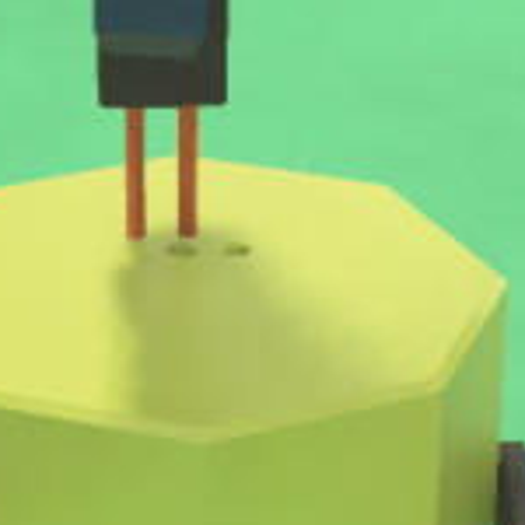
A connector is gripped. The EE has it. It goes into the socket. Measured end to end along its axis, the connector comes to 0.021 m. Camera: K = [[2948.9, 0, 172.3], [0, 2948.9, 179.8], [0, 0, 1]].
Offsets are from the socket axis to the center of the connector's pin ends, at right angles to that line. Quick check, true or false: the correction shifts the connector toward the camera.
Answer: True
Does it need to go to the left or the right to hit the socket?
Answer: right
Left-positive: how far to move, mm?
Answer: -2 mm
